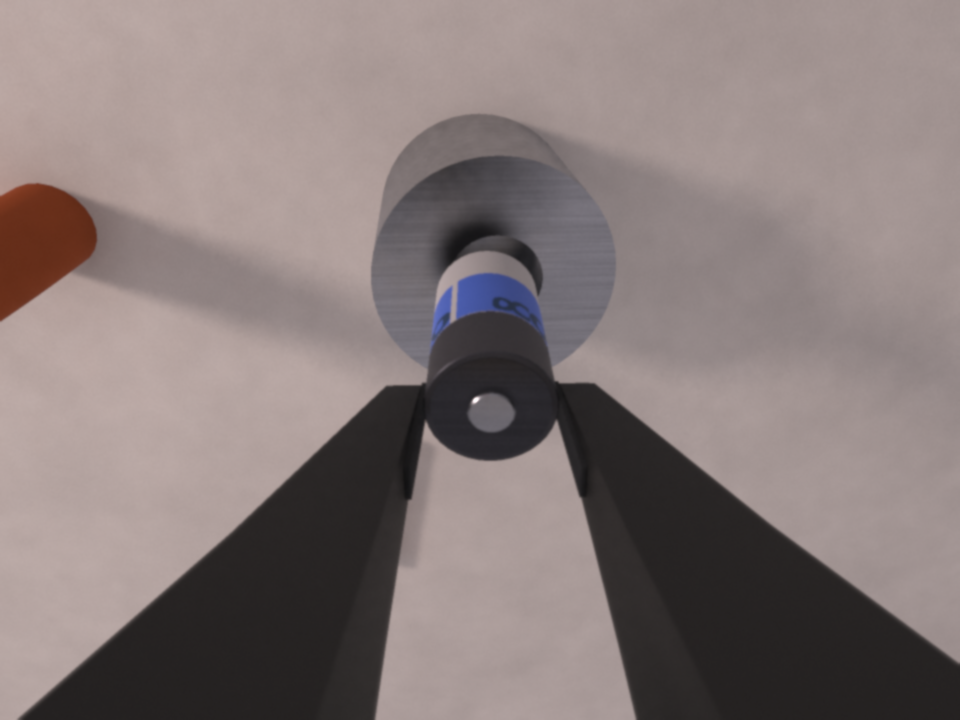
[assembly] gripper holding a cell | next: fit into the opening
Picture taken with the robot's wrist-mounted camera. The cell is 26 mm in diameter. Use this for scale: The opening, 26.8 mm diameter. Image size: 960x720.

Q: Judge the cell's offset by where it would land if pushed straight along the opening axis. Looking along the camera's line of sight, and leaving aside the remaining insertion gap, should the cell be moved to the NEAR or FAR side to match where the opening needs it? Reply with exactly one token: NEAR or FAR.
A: FAR
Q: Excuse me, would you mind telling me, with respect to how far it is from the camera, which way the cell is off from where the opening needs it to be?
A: Too near the camera
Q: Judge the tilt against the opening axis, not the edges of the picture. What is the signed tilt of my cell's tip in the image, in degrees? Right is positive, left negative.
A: 4.3°
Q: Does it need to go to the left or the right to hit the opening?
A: right
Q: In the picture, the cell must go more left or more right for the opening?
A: More right
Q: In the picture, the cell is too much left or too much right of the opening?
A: Too much left
